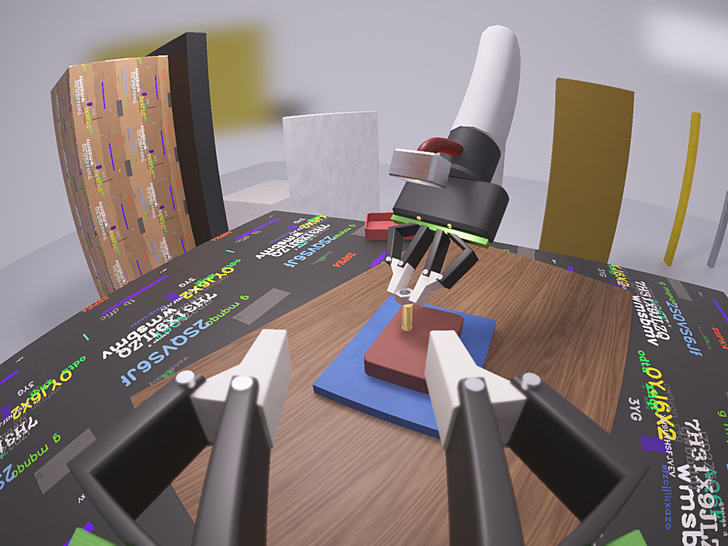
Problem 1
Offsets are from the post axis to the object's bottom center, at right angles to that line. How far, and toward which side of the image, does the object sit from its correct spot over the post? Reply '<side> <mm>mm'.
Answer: left 2.1mm
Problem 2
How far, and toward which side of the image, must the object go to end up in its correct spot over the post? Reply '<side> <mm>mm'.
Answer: right 2.1mm
